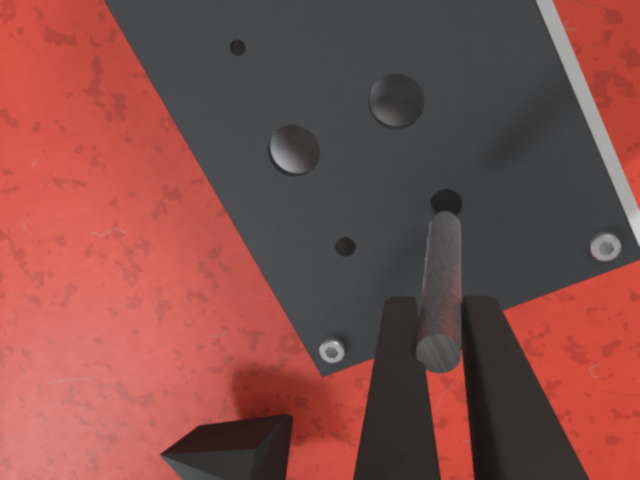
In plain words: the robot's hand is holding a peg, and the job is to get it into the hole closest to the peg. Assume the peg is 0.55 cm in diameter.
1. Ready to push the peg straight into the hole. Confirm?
Yes. It's lined up and straight, so push it straight in.
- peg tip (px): (445, 220)
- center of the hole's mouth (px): (446, 204)
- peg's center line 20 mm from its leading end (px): (443, 267)
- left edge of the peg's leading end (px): (434, 220)
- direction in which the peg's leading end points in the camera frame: [0.16, -0.38, 0.91]
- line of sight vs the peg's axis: 20.7 degrees
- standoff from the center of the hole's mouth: 0.009 m
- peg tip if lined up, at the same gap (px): (445, 220)
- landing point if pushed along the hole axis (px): (446, 204)
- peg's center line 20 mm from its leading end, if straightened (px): (442, 267)
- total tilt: 0.3 degrees
